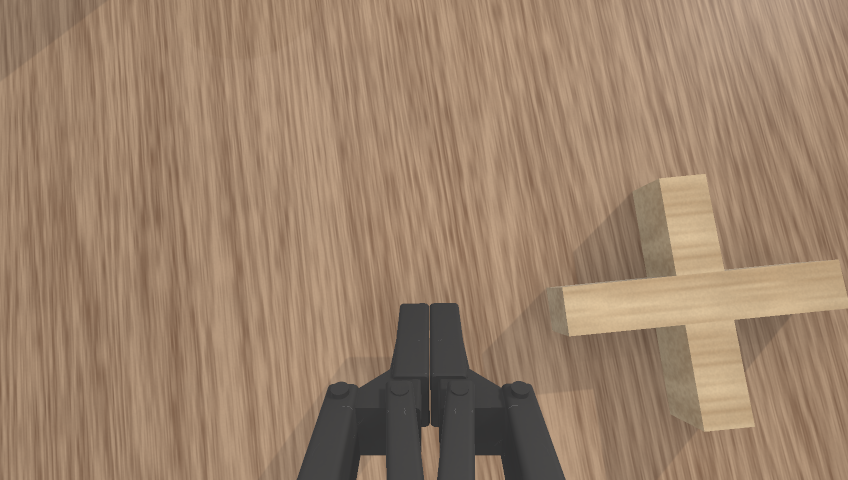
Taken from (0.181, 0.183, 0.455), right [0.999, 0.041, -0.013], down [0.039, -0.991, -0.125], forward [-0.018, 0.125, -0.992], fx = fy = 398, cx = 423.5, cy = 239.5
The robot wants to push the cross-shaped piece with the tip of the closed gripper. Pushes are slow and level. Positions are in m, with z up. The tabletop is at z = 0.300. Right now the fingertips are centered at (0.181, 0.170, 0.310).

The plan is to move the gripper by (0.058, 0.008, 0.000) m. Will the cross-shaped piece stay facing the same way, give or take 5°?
Yes.
